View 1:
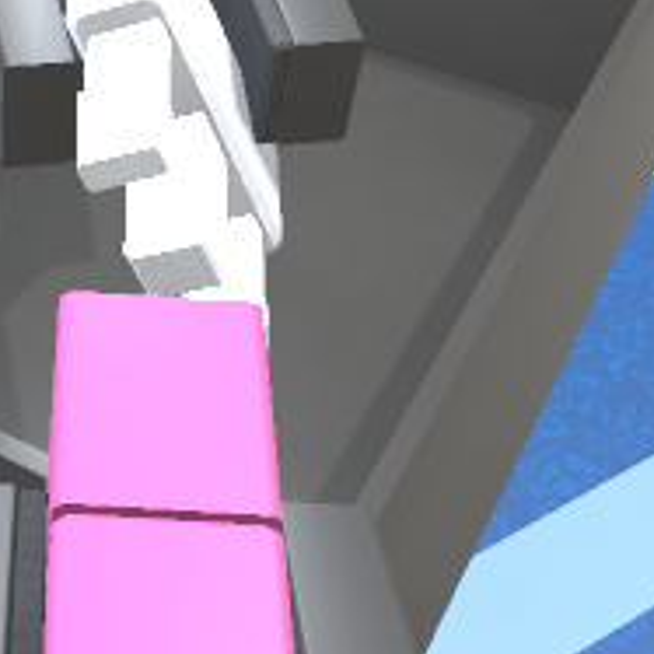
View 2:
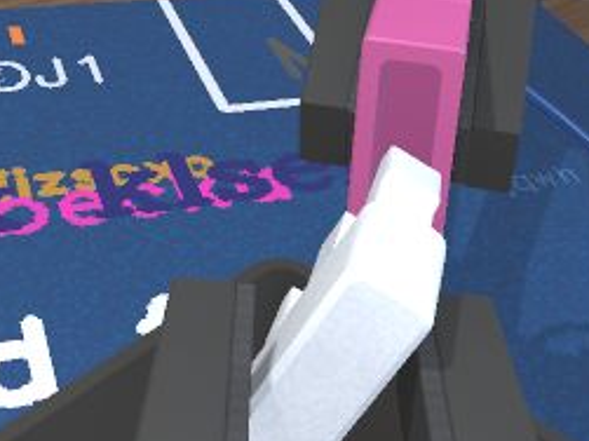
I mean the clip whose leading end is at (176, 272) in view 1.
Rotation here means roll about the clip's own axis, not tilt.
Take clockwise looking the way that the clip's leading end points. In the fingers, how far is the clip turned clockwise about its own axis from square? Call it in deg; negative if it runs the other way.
25
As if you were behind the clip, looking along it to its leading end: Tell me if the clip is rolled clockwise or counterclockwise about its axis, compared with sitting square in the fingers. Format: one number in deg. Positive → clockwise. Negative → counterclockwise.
25
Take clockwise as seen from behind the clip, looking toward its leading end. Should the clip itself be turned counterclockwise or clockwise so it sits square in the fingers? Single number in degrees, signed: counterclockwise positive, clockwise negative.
25
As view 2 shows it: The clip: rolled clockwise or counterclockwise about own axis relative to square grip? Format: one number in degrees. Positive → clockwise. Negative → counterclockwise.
25
